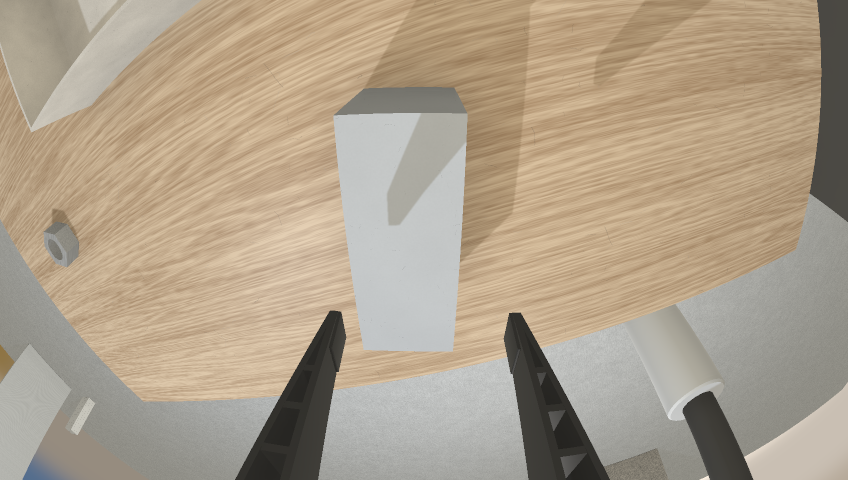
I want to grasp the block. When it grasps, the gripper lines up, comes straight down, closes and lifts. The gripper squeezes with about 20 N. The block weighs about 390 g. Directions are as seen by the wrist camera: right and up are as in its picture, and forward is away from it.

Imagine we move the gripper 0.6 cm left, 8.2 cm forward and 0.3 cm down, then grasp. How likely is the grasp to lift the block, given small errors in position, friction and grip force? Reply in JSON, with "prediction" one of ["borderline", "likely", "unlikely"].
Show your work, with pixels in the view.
Open fingertips: [363, 297] and [465, 299]
Their height above the table: 3.9 cm
Way in: clear.
The fingers overlap it by 3.1 cm from their tips.
Width at the pads: 4.9 cm
Once gripped, the pads press on it head-on.
Weight: about 390 g
Center of mass: [407, 218], 5.2 cm horizontally from the middle of where it's gripped
The pads can hold that.
Answer: {"prediction": "likely"}
